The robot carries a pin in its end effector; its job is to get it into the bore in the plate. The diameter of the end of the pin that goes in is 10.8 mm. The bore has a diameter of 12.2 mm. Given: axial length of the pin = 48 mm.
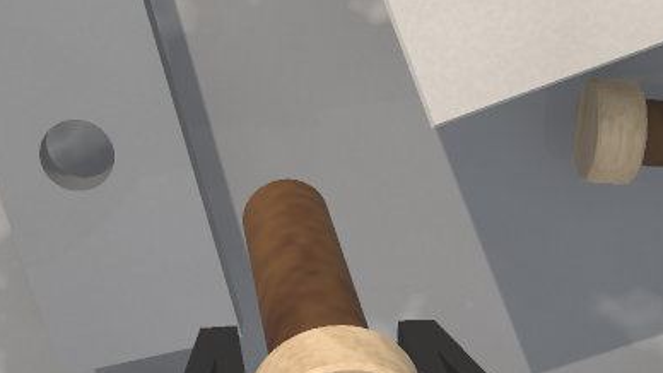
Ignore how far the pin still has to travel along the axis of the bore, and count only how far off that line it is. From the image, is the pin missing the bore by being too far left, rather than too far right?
No
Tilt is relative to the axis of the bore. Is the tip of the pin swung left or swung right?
It's swung left.
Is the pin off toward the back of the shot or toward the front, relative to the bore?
Toward the front
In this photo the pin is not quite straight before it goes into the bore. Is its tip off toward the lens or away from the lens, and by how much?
Toward the lens, 2°
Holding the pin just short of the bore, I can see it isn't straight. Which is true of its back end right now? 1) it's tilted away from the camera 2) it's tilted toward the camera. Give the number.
1
